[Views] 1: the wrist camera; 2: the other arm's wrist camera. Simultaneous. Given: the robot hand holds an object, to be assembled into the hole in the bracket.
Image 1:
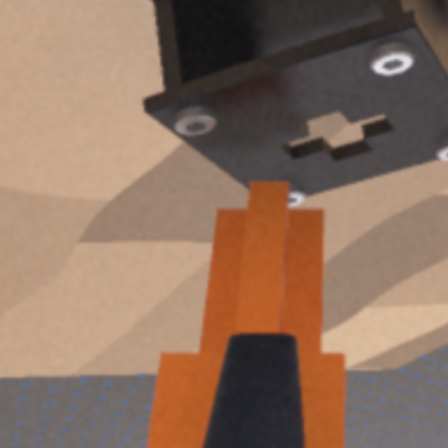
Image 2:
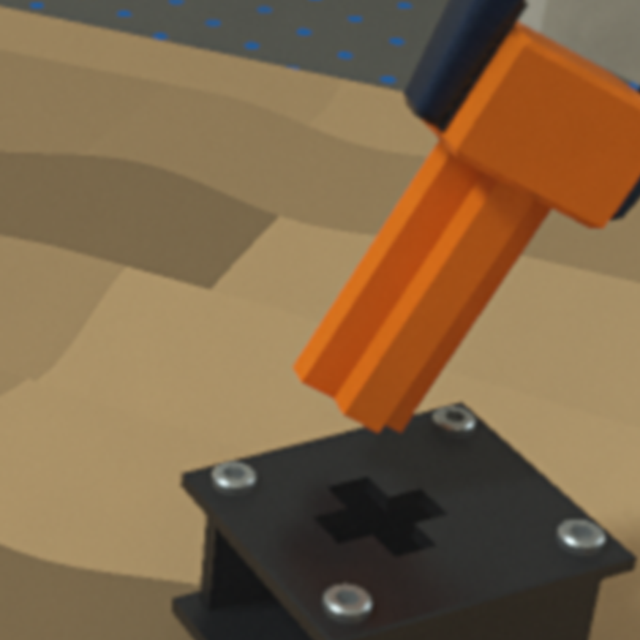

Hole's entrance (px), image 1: [337, 137]
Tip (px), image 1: [271, 222]
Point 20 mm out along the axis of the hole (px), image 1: [358, 253]
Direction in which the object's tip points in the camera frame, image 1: [0.00, -0.75, 0.66]
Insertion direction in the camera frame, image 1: [-0.17, -0.96, 0.20]
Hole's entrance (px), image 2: [380, 515]
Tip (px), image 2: [346, 399]
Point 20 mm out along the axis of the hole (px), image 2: [397, 397]
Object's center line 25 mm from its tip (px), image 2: [443, 252]
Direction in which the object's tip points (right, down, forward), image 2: [-0.47, 0.82, 0.34]
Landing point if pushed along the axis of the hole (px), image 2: [338, 464]
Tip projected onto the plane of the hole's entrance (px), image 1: [261, 158]
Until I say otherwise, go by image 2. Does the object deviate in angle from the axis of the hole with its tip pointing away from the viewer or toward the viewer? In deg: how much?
18° toward
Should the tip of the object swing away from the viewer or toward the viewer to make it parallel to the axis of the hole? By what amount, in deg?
18° away
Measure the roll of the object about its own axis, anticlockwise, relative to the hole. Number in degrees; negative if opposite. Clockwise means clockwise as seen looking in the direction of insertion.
-22
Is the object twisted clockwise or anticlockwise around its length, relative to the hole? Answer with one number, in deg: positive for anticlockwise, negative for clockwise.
-22
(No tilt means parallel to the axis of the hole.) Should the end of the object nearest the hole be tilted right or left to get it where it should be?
right
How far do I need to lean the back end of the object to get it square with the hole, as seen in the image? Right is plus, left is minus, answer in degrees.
-25°
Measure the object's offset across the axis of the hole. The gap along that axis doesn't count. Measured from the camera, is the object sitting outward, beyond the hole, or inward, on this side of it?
Outward
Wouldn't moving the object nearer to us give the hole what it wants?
Yes
